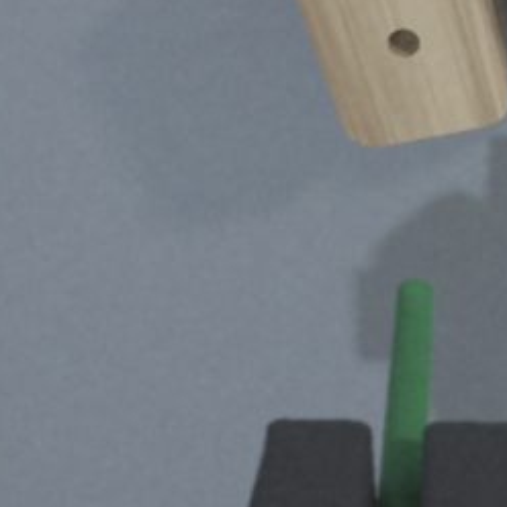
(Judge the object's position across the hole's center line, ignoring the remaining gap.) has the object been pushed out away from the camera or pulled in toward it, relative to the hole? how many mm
pushed out away from the camera, 8.6 mm
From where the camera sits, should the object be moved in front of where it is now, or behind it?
in front
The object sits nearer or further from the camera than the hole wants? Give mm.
Further, 8.6 mm.
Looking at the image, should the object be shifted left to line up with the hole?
Yes
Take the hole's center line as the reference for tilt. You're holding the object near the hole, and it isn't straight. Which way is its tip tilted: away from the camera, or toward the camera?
away
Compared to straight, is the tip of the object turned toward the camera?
No
